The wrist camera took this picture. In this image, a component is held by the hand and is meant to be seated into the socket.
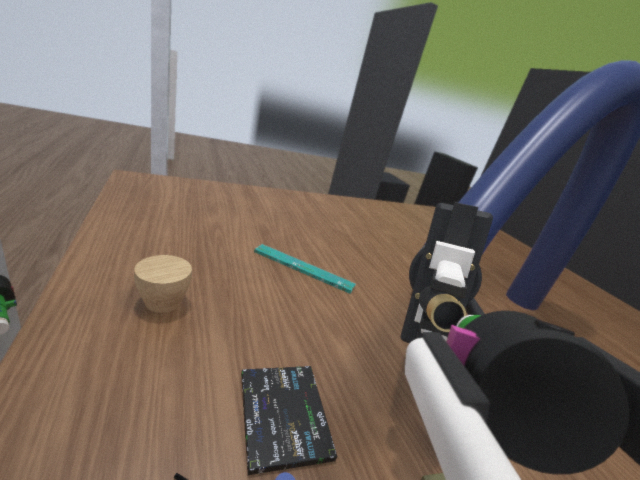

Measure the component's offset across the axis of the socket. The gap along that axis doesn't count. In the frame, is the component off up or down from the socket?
up
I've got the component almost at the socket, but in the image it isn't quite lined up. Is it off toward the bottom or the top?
top
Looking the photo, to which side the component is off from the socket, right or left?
Right
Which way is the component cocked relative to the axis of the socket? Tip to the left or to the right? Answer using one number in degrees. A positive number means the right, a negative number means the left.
8
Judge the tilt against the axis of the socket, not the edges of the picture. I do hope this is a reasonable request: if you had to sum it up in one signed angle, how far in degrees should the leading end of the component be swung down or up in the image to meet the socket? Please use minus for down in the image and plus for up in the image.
+10°
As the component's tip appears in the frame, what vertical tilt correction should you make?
Tip tilted up
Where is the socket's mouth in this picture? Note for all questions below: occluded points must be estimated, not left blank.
(448, 315)
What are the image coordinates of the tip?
(472, 330)
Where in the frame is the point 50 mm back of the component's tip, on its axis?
(512, 369)
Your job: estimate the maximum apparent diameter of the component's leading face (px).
33 px
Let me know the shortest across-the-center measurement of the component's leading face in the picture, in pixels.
30 px
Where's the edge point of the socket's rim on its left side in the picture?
(433, 315)
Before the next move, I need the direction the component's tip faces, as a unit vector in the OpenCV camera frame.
[0.20, 0.01, 0.98]
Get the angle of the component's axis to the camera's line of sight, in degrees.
18°
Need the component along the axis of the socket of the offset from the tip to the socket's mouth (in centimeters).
2.14 cm
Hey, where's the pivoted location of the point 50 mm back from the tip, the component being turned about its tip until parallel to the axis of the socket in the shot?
(535, 396)
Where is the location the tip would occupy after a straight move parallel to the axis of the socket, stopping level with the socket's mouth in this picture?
(456, 313)
